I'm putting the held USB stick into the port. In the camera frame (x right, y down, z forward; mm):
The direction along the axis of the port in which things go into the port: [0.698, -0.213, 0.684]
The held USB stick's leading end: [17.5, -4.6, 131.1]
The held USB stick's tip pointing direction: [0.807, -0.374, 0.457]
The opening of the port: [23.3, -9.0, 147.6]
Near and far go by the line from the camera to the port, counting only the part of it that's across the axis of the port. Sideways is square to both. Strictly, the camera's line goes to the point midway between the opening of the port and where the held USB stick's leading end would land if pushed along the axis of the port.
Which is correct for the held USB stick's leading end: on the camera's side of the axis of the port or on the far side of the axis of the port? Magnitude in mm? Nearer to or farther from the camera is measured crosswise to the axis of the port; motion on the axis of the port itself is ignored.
camera's side, 7.4 mm
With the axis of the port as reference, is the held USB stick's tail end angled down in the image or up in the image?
down
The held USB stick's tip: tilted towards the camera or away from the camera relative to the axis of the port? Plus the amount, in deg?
towards, 15.6°
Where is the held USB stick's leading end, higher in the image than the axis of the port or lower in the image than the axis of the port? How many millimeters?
lower, 2.5 mm
